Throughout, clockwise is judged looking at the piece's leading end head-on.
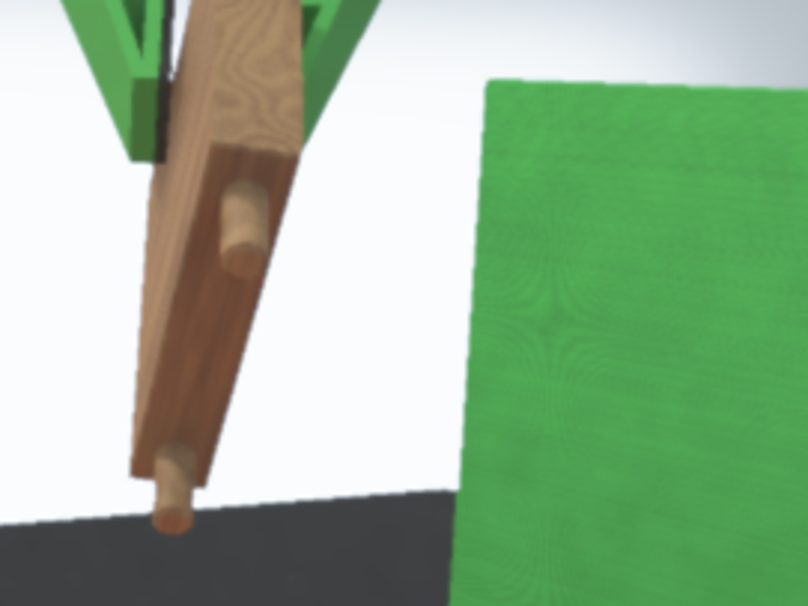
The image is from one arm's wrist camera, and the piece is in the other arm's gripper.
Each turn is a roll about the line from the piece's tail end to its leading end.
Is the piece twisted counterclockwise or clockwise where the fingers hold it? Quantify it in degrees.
Clockwise, 8°

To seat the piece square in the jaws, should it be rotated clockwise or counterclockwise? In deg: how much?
Counterclockwise, 8°
